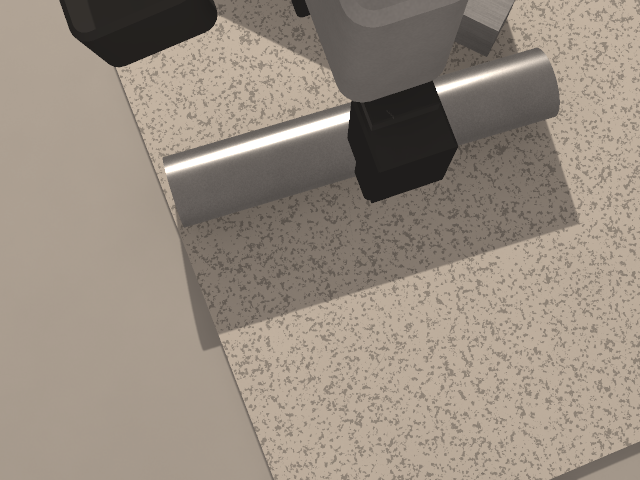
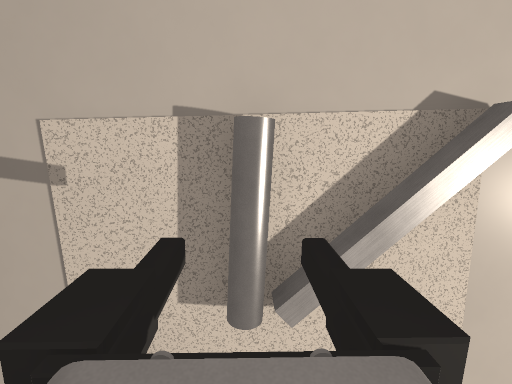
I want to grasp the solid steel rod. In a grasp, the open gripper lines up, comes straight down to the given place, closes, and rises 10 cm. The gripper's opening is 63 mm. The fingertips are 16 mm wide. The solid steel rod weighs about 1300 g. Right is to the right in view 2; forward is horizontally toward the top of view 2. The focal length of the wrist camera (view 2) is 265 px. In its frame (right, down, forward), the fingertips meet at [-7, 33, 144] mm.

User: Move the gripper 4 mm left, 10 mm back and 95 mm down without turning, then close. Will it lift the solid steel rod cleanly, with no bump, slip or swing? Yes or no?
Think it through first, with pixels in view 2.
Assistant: Open fingertips: [205, 219] and [274, 220]
Their height above the table: 11 mm
Way in: clear.
The fingers overlap it by 23 mm from their tips.
Width at the pads: 33 mm
Once gripped, the pads press on it head-on.
Weight: about 1300 g
Center of mass: [249, 224], 3 mm horizontally from the middle of where it's gripped
The pads can hold that.
Answer: Yes

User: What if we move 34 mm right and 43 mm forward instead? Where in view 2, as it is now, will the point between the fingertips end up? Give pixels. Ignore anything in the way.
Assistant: [308, 172]

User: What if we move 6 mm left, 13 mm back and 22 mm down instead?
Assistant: [234, 258]
